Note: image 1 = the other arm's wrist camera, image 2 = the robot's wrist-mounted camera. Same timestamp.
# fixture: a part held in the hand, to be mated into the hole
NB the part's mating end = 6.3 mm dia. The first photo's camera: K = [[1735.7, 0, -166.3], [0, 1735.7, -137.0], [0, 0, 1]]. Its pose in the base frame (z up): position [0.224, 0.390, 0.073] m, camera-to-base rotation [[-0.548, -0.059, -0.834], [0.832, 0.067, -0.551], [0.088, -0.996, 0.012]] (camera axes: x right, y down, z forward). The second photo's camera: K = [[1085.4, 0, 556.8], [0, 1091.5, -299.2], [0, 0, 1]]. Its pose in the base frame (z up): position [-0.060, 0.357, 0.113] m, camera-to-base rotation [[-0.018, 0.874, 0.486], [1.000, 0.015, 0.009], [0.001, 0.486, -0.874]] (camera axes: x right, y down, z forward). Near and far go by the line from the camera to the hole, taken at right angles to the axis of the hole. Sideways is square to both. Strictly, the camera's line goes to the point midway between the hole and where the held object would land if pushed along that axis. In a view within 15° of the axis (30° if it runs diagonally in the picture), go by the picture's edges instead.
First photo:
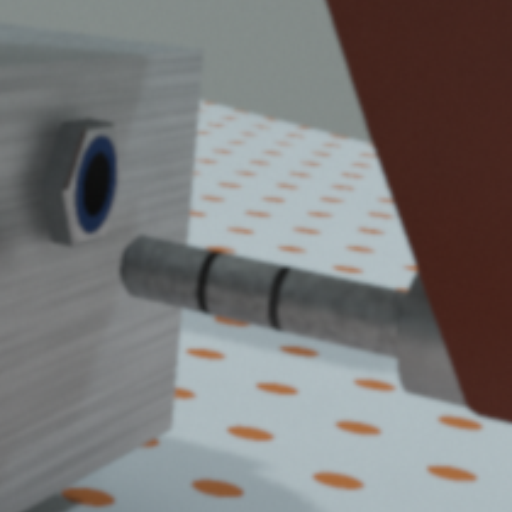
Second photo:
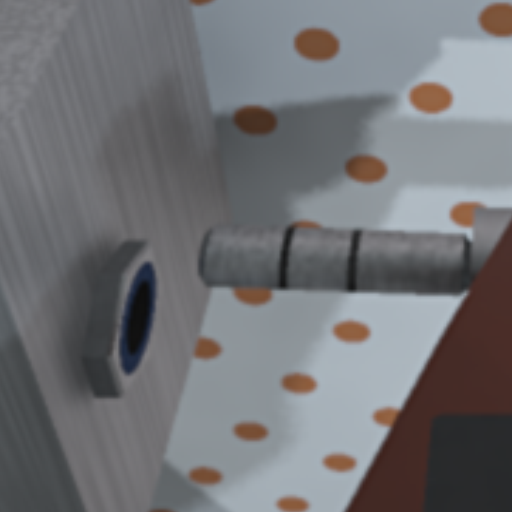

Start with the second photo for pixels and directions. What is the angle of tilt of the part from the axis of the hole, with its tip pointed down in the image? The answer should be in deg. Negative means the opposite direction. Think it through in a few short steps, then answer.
Tip at [203, 254]
20 mm back along its center line: [382, 261]
If it were straight, that would be at [382, 256]
The difference has a component of 5.0 px down in the image
At about 10.04 px/mm, that's 5.0 / 10.04 = 0.5 mm
Its tail end leans asin(0.5 / 20) = 1° that way, so its tip points up in the image
Answer: -1
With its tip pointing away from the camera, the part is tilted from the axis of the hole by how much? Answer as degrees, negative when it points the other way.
-3
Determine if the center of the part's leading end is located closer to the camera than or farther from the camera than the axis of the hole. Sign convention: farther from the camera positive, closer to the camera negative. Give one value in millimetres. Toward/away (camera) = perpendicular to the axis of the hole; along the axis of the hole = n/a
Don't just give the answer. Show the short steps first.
The second photo: tip at [203, 254], hole at [138, 317]
The first photo: tip at [129, 263], hole at [96, 184]
Let g be the gap along the axis, d the offset away from the second photo's camera, and s the offset downward in the second photo
s ≈ -6.0 mm
In the second photo it looks 5.8 mm out along the axis: 0.95 g + 0.3 d + 0.01 s = 5.8
In the first photo it looks 7.5 mm across the axis (down is positive): 0.67 d - 0.74 s = 7.5
Solving: g = 4.7 mm, d = 4.6 mm
Answer: 4.6
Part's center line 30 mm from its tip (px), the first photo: [418, 328]
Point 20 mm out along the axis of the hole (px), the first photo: [280, 218]
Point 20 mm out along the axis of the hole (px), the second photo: [327, 318]
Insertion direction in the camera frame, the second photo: [-1.00, -0.01, -0.01]
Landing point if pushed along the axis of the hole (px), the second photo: [161, 254]
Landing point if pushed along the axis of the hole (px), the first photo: [88, 255]
